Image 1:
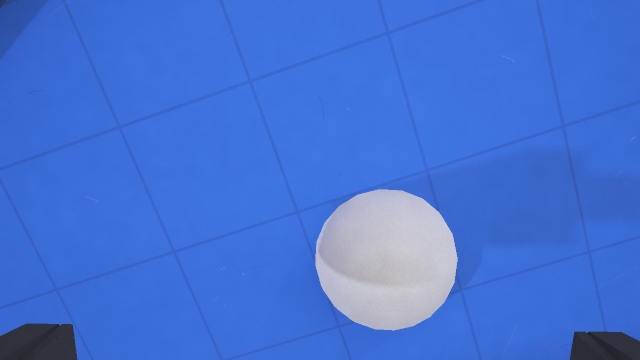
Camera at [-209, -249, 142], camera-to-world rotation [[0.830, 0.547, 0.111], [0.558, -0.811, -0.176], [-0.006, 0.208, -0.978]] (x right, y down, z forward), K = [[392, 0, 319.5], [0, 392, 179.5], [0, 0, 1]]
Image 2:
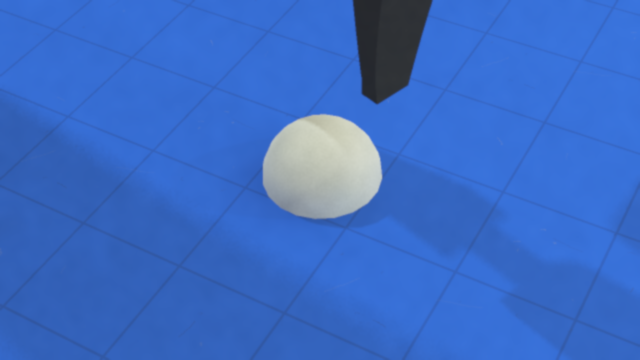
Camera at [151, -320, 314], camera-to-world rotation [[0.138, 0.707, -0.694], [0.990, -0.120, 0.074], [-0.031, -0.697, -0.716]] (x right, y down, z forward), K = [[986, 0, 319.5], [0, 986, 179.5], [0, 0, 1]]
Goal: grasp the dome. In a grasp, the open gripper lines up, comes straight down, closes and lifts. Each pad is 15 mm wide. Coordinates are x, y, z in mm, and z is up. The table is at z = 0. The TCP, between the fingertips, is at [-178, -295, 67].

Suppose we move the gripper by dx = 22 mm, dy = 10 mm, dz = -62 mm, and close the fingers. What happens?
It's held firmly, and lifts cleanly.

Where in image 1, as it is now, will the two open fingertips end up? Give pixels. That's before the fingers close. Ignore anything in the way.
[243, 256] and [527, 260]

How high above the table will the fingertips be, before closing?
5 mm

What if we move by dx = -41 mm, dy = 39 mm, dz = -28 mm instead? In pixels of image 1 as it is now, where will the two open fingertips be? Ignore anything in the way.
[69, 96] and [481, 101]

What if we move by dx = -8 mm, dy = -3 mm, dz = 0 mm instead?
[39, 345] and [531, 352]

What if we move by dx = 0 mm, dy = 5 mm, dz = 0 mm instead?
[87, 339] and [582, 346]
